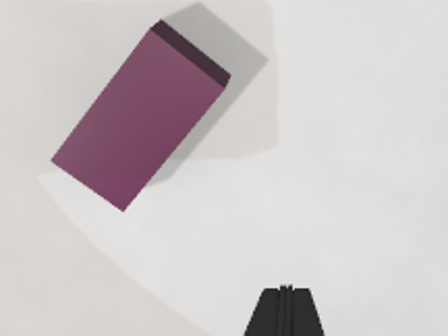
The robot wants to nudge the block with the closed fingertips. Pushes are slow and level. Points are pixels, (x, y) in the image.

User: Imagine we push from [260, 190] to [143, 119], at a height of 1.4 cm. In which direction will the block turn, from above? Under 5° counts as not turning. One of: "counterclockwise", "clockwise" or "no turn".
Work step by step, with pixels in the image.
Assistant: In the image, it goes mostly left.
The center of mass is at [141, 117].
The push's line passes through the center of mass.
Pushing left, through the center of mass, slides it with almost no turn.
Answer: no turn
